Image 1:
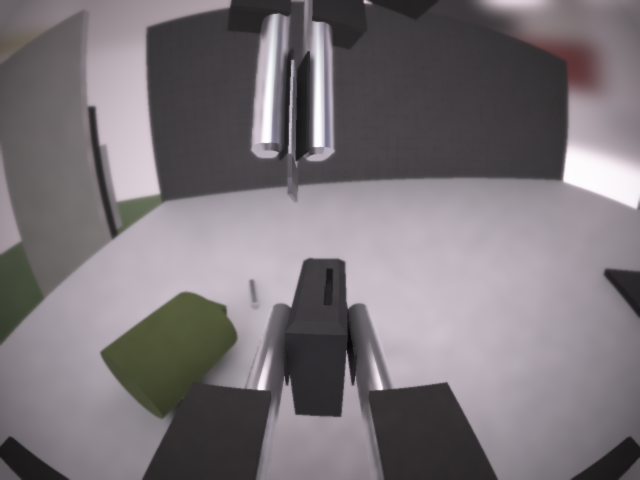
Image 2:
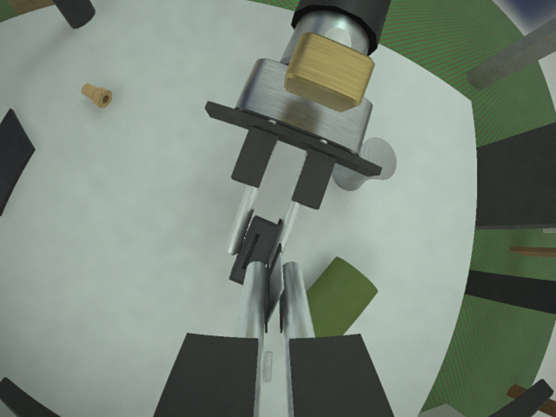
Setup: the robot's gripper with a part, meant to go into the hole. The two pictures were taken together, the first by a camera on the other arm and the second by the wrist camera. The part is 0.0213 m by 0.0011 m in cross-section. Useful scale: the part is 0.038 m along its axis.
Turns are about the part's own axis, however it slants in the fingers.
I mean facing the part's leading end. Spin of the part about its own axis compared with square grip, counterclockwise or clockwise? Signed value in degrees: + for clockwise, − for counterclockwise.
-19
